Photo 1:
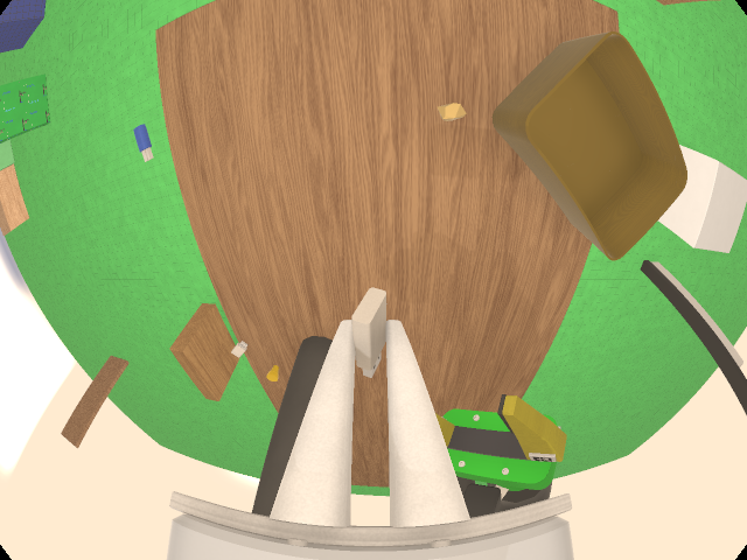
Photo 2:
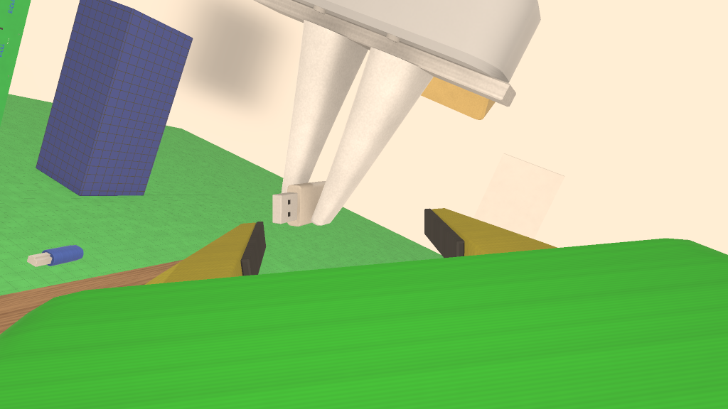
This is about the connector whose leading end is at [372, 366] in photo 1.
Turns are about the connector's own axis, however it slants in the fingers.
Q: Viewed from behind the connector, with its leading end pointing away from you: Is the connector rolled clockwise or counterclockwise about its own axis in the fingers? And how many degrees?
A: clockwise, 23°
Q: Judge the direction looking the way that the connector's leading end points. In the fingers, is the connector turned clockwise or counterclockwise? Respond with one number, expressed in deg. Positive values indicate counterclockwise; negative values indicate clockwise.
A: -23
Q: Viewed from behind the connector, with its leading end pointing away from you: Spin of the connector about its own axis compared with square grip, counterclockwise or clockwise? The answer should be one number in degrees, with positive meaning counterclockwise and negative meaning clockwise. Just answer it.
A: -23
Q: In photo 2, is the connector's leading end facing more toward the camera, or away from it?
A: toward
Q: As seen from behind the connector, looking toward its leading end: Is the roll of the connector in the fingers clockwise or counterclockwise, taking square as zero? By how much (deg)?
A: clockwise, 23°
